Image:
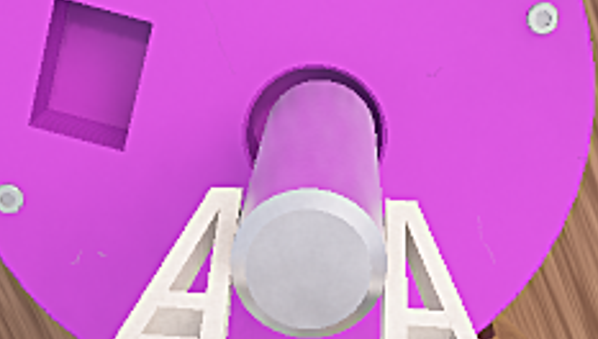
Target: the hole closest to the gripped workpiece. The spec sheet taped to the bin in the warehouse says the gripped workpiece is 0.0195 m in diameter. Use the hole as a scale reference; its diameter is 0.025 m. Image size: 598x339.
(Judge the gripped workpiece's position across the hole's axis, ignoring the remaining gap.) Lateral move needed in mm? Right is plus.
-1.1 mm
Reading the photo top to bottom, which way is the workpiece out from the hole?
Toward the top
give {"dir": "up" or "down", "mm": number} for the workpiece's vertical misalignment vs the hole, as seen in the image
{"dir": "up", "mm": 1.6}
